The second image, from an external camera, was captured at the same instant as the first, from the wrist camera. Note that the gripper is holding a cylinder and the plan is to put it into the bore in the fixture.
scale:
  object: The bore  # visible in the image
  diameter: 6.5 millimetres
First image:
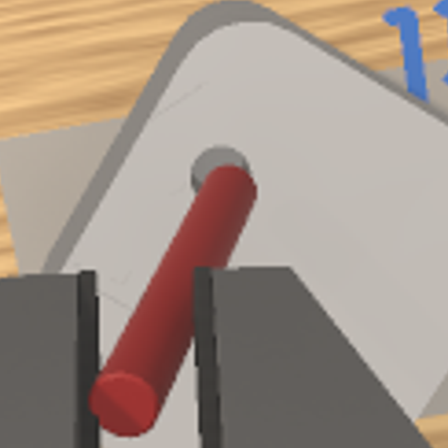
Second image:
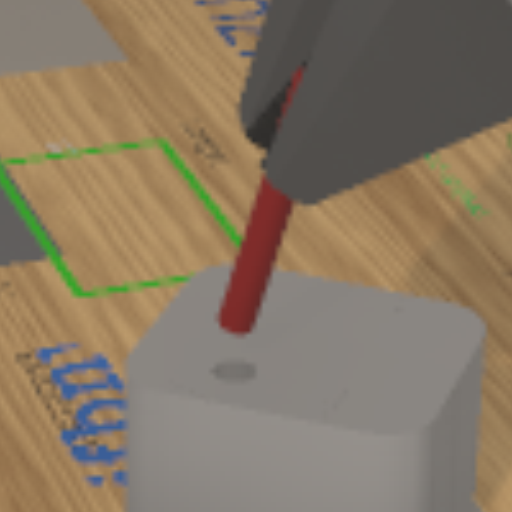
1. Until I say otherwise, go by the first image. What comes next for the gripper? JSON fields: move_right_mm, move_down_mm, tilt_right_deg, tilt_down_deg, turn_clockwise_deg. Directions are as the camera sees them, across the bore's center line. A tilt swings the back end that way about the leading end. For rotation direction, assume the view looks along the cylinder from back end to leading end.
{"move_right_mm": -0.6, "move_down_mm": 0.0, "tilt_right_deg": 13, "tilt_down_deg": -10, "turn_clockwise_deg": 0}
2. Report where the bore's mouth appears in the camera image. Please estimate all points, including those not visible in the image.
(220, 176)
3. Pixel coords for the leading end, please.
(230, 190)
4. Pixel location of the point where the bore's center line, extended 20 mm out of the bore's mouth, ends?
(230, 213)
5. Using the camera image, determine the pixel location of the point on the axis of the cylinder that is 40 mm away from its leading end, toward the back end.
(143, 366)
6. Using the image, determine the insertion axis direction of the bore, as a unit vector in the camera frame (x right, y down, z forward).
[0.01, -0.27, 0.96]
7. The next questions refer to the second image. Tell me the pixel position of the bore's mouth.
(235, 371)
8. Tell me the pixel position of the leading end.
(235, 323)
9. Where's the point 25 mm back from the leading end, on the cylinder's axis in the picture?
(276, 197)
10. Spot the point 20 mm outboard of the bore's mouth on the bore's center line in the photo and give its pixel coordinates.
(237, 255)
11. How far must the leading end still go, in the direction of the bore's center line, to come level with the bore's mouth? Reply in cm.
0.8 cm
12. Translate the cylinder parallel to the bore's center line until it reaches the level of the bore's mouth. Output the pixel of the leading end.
(234, 369)
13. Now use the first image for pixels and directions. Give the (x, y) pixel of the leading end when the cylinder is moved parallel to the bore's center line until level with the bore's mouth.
(226, 176)
